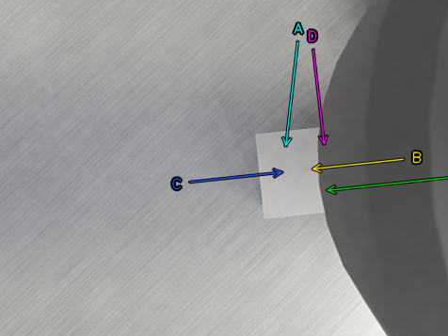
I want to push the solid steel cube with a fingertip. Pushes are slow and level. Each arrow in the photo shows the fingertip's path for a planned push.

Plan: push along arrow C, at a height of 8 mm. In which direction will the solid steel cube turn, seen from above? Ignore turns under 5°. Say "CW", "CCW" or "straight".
straight
